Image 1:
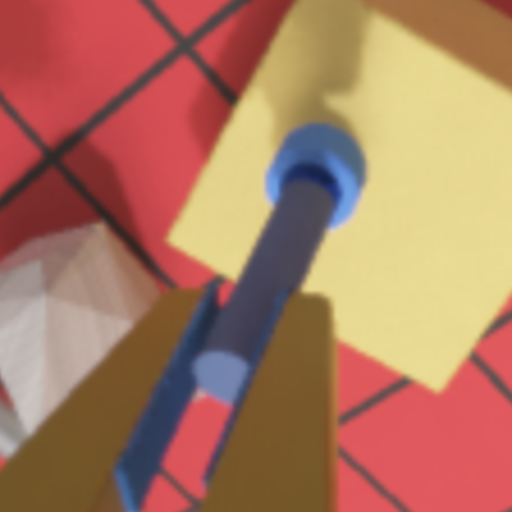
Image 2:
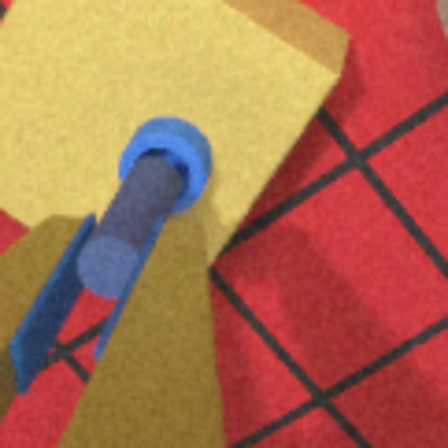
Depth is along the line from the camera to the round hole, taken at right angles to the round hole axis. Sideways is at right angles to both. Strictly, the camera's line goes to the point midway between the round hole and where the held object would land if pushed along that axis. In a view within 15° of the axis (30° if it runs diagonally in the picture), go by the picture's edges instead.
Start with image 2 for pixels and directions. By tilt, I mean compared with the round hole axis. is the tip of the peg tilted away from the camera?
yes
